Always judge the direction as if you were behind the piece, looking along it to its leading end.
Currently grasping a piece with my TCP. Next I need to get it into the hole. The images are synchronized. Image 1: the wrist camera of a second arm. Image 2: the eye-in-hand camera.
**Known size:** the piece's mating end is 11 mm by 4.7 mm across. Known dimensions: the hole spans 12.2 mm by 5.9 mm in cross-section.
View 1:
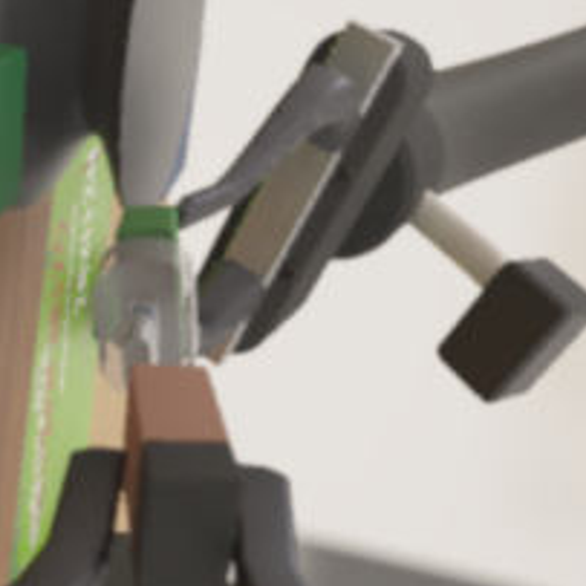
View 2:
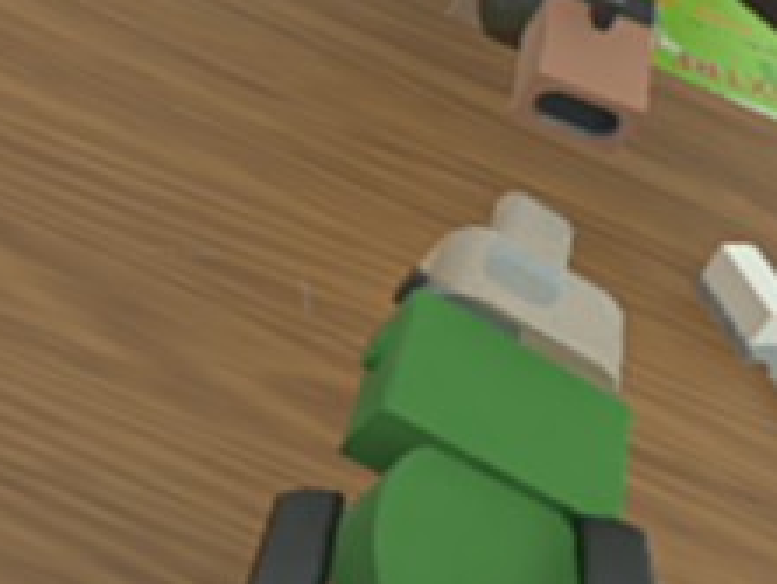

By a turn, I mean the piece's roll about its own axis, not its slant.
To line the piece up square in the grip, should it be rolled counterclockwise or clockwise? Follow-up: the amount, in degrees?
counterclockwise, 28°
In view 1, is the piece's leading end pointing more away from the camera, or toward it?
toward
